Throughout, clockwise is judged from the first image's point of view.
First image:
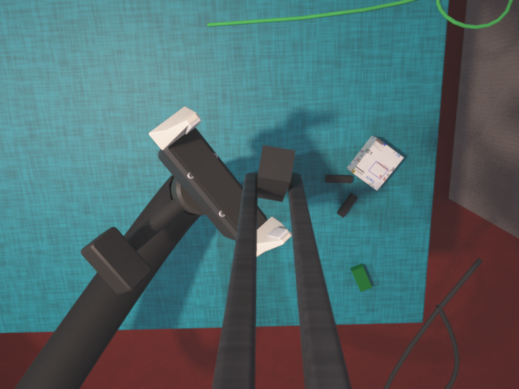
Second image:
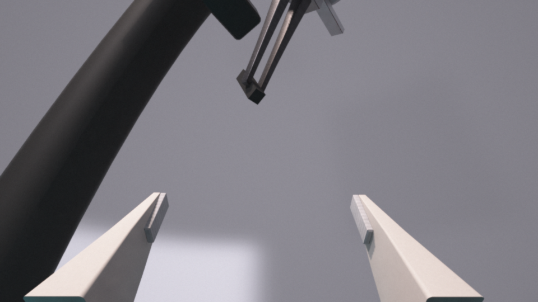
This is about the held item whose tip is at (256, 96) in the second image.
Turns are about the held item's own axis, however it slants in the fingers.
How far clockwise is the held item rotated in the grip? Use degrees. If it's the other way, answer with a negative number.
9.5
